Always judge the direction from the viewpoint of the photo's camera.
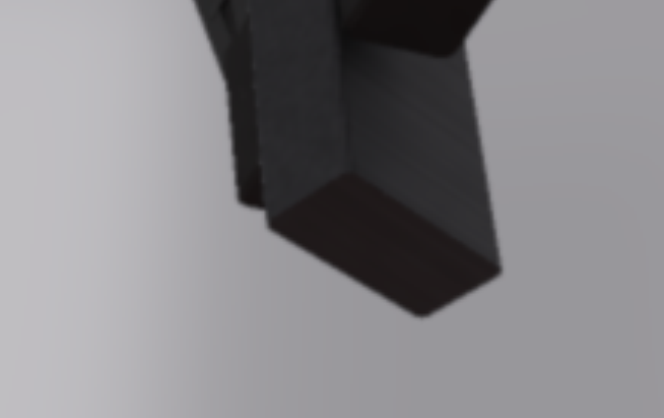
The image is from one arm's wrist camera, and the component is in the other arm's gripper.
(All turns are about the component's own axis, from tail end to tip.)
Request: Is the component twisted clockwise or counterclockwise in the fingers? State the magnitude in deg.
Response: clockwise, 24 degrees

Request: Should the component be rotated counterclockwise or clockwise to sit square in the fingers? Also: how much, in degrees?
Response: counterclockwise, 24 degrees
